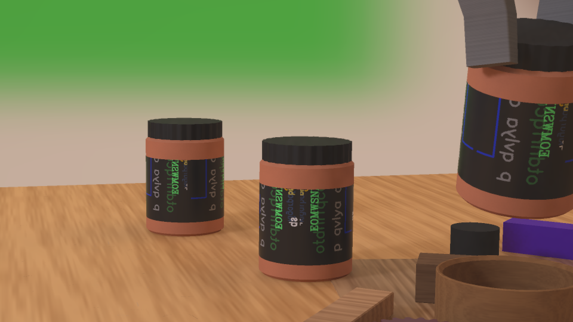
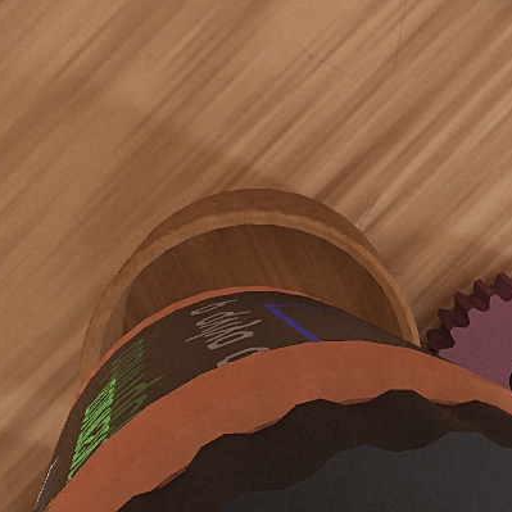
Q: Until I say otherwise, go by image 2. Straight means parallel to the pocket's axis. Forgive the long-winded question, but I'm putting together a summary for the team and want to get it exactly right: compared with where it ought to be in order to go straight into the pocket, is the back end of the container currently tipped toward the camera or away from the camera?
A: Toward
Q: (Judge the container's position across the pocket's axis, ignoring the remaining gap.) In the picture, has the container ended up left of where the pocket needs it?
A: Yes
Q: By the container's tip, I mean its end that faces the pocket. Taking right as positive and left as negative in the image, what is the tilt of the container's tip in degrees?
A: -9°
